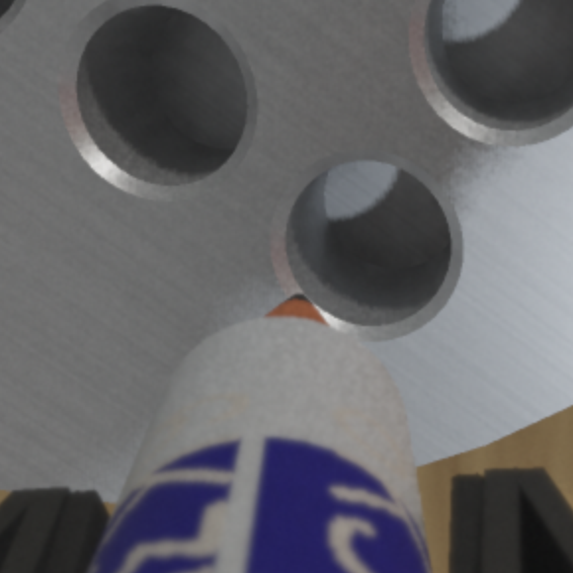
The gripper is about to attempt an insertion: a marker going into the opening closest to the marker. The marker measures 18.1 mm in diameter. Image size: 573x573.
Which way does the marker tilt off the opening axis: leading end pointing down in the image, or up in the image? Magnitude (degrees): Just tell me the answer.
down, 1°
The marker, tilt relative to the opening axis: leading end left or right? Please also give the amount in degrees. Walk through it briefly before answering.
Leading end at (299, 301)
50 mm back along its center line: (274, 515)
If it were straight, that would be at (149, 523)
The difference has a component of 123.0 px right
At about 15.89 px/mm, that's 123.0 / 15.89 = 7.7 mm
Its back end leans asin(7.7 / 50) = 9° that way, so its leading end points left
Final answer: left, 9°
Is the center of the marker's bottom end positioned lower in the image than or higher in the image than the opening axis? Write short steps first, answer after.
Leading end at (299, 301), opening at (366, 248)
Gap along the axis ≈ 37.8 mm
Pushed straight in, it lands at (351, 223)
Its miss has a component of 24.9 px up in the image
Scale that way ≈ 7.41 px/mm
Offset = 24.9 / 7.41 = 3.4 mm
Final answer: higher
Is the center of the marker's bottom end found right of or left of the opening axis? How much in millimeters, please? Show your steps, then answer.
Leading end at (299, 301), opening at (366, 248)
Gap along the axis ≈ 37.8 mm
Pushed straight in, it lands at (351, 223)
Its miss has a component of 14.0 px left
Scale that way ≈ 7.42 px/mm
Offset = 14.0 / 7.42 = 1.9 mm
Final answer: left, 1.9 mm
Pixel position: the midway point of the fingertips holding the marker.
(294, 544)
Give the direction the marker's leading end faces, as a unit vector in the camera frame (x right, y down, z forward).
[-0.08, -0.38, 0.92]
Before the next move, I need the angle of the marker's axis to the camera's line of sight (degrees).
15°
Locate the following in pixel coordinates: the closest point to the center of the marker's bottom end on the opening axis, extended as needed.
(318, 333)
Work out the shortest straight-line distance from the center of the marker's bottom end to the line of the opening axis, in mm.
3.9 mm
